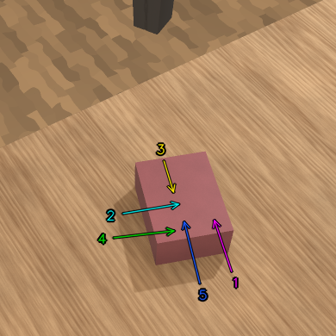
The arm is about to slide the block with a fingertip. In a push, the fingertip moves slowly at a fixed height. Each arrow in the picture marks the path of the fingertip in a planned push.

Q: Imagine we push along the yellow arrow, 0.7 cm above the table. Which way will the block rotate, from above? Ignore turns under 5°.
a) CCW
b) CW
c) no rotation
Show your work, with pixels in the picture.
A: The push goes from (163, 160) to (173, 191).
In the picture, it goes mostly down.
The center of mass is at (181, 207). Projected to the push's height, it's at (180, 213).
The push's line passes through the center of mass.
Pushing down, through the center of mass, slides it with almost no turn.
Answer: c
